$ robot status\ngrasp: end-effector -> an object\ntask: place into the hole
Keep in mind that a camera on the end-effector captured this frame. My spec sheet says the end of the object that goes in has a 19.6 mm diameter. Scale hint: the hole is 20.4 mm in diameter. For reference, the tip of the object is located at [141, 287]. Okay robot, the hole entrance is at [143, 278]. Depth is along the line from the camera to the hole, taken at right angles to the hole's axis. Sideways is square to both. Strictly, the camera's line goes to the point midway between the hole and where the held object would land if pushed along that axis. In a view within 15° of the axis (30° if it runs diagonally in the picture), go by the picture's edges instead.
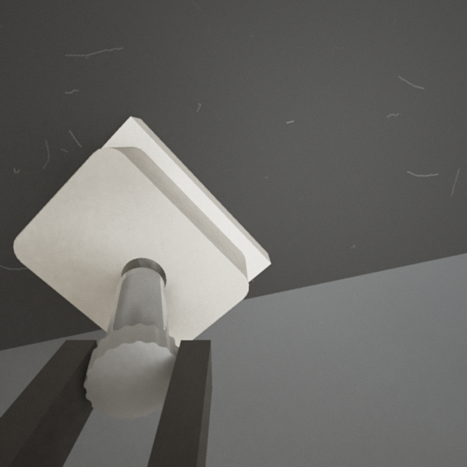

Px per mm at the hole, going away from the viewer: 2.0
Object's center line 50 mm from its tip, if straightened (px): [87, 373]
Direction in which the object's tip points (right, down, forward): [-0.26, -0.27, 0.93]
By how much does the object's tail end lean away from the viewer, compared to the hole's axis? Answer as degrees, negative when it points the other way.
-9
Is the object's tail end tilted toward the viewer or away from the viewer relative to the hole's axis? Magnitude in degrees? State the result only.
Toward, 9°
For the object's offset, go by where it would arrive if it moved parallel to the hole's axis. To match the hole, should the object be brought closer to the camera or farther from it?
Closer
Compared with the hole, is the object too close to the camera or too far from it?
Too far
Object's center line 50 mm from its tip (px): [136, 366]
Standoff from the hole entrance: 4.4 mm
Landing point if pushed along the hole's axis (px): [144, 282]
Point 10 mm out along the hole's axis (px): [136, 289]
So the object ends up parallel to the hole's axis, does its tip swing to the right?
Yes
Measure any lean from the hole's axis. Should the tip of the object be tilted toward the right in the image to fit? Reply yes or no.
yes
